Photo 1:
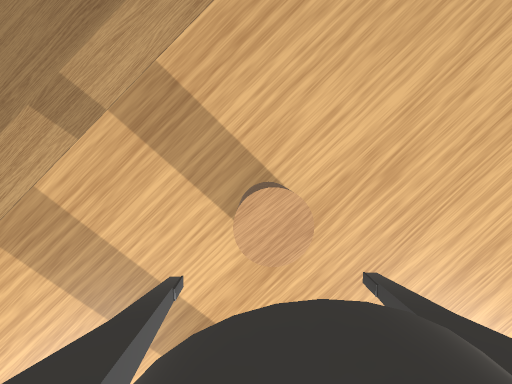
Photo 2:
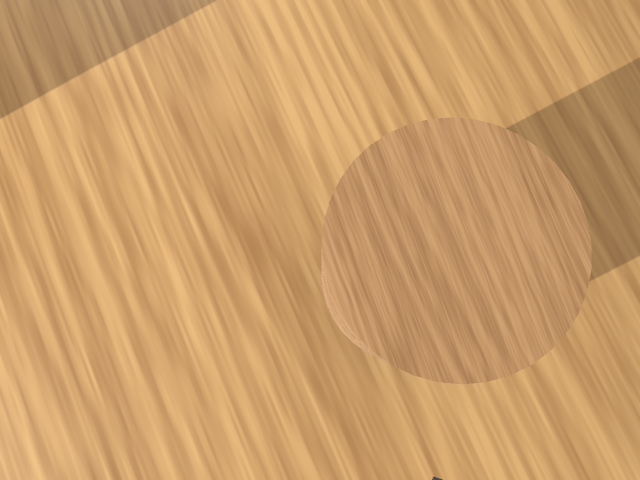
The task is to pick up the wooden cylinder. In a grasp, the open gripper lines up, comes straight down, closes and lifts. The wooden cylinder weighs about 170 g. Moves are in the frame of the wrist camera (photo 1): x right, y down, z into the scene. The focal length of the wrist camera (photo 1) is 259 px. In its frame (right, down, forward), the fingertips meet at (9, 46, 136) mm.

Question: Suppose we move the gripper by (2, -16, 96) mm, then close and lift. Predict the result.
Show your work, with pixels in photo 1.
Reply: Open fingertips: (215, 225) and (320, 223)
Their height above the table: 64 mm
Way in: clear.
The fingers overlap it by 16 mm from their tips.
Width at the pads: 67 mm
Once gripped, the pads press on it head-on.
Weight: about 170 g
Center of mass: (270, 218), 1 mm horizontally from the middle of where it's gripped
The pads can hold that.
Answer: It's held firmly, and lifts cleanly.

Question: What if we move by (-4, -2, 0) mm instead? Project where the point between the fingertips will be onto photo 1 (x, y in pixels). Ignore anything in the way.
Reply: (266, 276)

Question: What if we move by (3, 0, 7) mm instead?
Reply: (278, 275)
